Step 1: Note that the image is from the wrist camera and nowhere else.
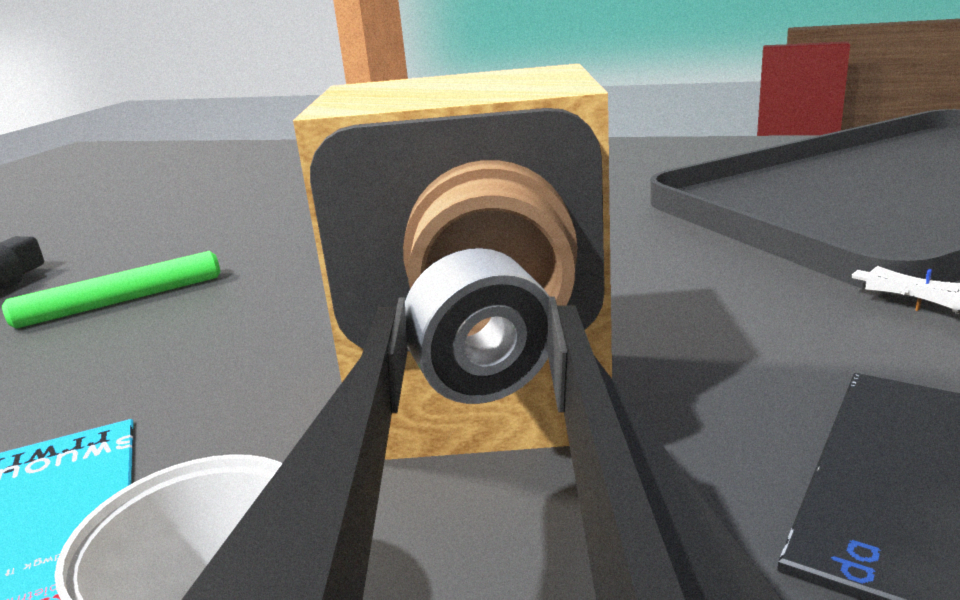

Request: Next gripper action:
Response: Swing the held object's tail end 20.8° left and 3.8° towards the camera, pivoting on its leading end. Move the held object 0.005 m right and 0.003 m towards the camera. Then slide it straight in.
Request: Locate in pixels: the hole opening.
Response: x=491, y=276
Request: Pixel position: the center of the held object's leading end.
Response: x=468, y=313
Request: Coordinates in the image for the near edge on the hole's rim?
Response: x=490, y=212
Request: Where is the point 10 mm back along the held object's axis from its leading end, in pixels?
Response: x=488, y=338
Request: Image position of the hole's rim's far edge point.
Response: x=492, y=335
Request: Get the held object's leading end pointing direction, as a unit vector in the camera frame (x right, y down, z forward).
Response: [-0.36, -0.43, 0.82]
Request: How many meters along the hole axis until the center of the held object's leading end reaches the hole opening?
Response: 0.011 m
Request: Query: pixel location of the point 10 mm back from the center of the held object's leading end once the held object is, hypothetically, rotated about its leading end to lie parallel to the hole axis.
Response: x=468, y=337
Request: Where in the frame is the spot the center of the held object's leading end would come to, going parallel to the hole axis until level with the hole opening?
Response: x=468, y=288
